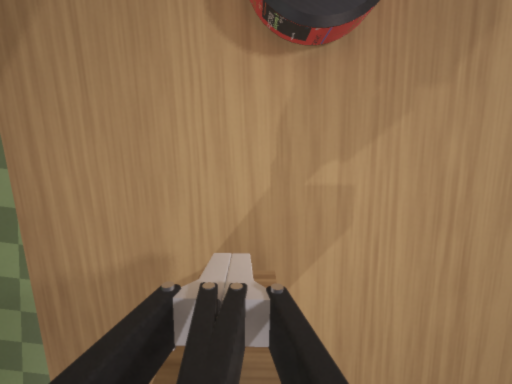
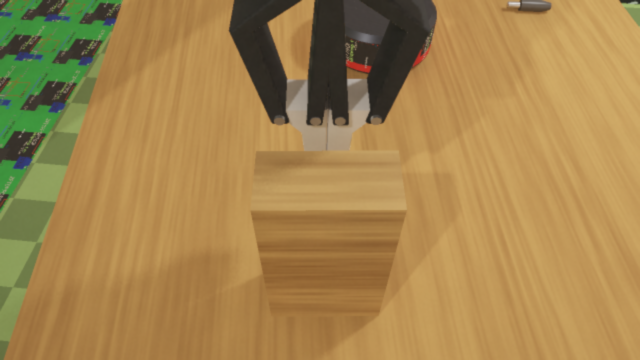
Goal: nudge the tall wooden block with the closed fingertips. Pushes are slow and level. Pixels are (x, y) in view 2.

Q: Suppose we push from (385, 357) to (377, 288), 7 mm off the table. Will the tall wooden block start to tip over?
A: No
